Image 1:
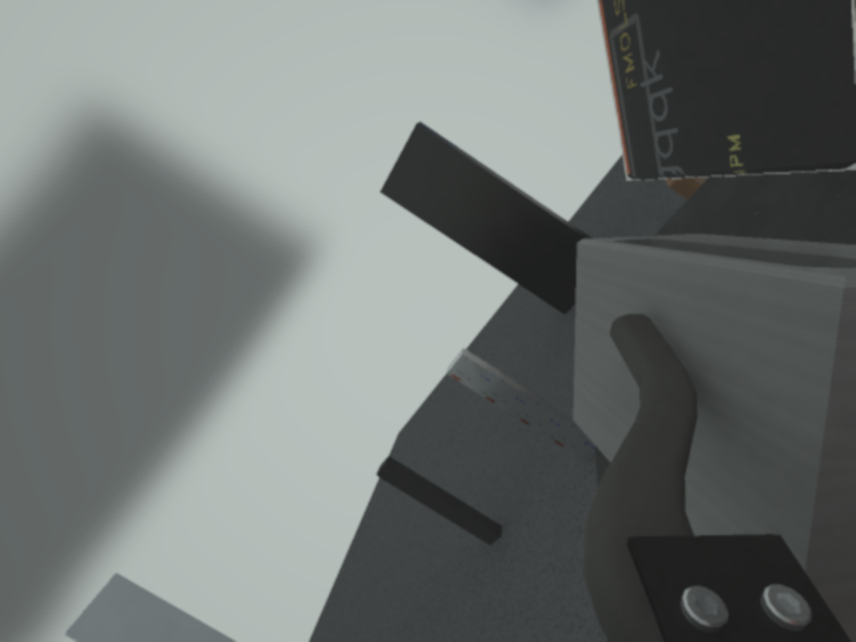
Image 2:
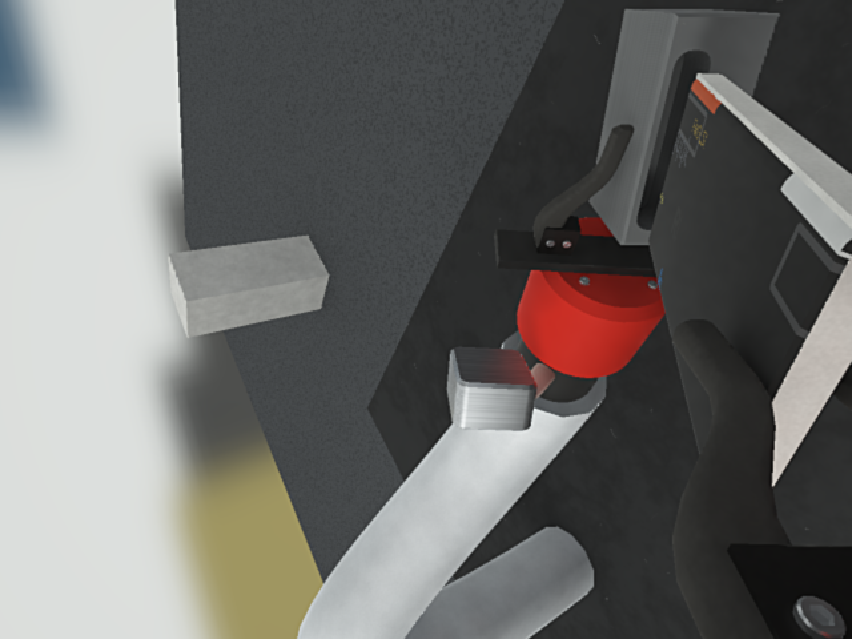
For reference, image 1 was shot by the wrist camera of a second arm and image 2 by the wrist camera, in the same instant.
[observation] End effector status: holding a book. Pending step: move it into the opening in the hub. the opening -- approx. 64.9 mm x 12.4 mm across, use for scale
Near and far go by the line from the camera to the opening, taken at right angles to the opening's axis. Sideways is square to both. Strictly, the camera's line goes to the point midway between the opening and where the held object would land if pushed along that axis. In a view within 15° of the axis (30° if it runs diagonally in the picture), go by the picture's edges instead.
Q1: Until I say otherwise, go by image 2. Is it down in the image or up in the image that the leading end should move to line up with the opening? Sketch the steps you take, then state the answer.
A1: Leading end at [681, 169], opening at [670, 148]
Gap along the axis ≈ 13.8 mm
Pushed straight in, it lands at [666, 158]
Its miss has a component of 10.6 px down in the image
Scale that way ≈ 2.81 px/mm
Offset = 10.6 / 2.81 = 3.8 mm
So: Up
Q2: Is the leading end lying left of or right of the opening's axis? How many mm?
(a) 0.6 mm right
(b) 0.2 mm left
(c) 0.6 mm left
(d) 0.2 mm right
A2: c
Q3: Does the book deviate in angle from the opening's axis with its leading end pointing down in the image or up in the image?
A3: Up
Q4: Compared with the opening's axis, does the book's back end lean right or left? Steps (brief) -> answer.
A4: Leading end at [681, 169]
50 mm back along its center line: [709, 227]
If it were straight, that would be at [757, 224]
The difference has a component of 42.9 px left
At about 3.7 px/mm, that's 42.9 / 3.7 = 11.6 mm
Its back end leans asin(11.6 / 50) = 13° that way, so its leading end points right
So: Left
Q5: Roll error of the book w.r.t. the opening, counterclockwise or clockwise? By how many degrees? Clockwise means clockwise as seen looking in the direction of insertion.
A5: 0°
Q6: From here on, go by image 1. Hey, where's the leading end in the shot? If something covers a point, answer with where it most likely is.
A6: [726, 171]
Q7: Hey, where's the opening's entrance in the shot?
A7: [710, 248]
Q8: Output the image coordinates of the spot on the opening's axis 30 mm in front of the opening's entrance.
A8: [723, 77]
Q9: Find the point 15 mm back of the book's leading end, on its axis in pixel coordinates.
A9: [716, 81]
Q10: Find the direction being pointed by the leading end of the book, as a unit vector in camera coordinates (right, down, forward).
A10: [0.27, 0.93, 0.26]
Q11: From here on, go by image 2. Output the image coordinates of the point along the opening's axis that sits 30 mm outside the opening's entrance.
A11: [707, 172]
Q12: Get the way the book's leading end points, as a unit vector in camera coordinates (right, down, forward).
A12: [0.25, -0.56, 0.79]
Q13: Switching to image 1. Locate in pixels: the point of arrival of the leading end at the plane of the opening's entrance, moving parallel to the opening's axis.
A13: [720, 250]
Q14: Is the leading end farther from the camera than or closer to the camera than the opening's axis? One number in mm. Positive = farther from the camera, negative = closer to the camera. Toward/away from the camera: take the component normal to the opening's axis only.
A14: -3.5
